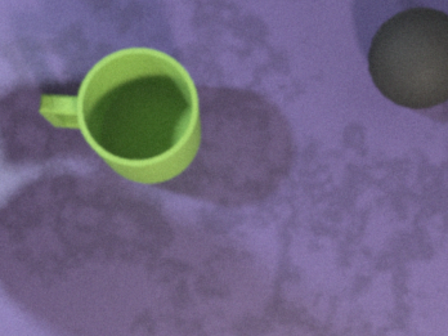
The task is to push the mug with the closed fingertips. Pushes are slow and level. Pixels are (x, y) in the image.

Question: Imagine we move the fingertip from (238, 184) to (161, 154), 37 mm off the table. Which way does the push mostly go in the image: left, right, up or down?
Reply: left

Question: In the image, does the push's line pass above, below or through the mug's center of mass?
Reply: Below it

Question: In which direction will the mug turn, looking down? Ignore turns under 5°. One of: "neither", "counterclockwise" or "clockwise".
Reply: clockwise
